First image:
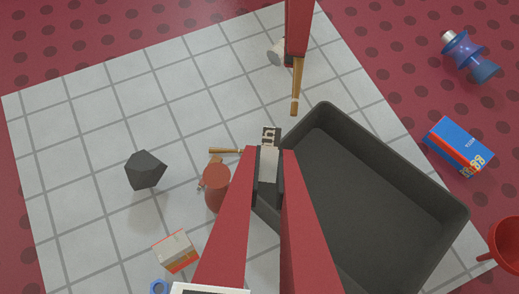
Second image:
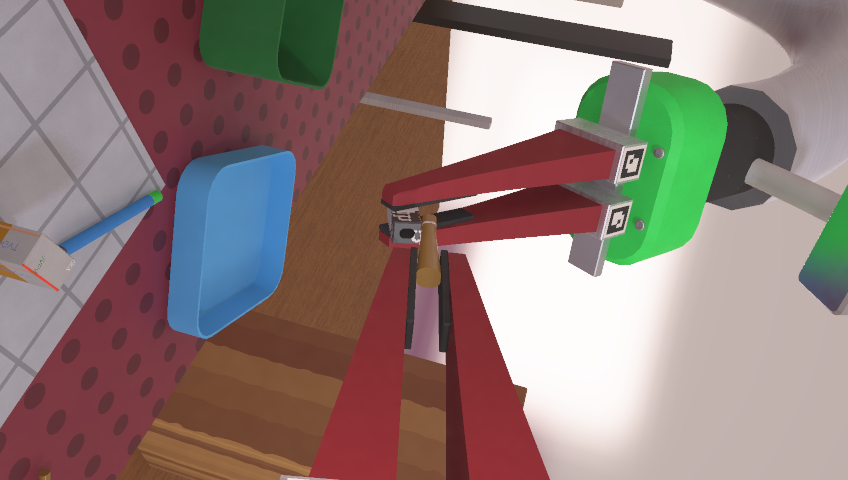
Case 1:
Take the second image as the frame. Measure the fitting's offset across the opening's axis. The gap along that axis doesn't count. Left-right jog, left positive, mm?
8.4 mm
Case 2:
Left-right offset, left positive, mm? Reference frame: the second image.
-8.4 mm
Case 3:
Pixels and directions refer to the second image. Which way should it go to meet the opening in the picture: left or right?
Left
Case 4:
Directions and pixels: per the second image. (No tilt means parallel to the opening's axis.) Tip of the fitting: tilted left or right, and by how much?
Right by 7°
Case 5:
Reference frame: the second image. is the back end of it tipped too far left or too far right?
left
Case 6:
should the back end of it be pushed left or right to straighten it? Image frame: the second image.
right
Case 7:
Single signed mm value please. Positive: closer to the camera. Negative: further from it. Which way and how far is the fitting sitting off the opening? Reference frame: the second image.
6.2
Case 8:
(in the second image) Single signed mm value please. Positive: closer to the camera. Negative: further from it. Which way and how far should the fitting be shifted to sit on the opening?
-6.2
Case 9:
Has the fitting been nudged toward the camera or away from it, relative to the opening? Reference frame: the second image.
Toward it
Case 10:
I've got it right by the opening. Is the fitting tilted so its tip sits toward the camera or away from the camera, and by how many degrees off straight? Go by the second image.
Tip away from the camera, 3°
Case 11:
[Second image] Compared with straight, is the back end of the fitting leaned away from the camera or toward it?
Toward the camera
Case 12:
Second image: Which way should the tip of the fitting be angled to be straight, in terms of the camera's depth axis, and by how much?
Toward the camera, 3°
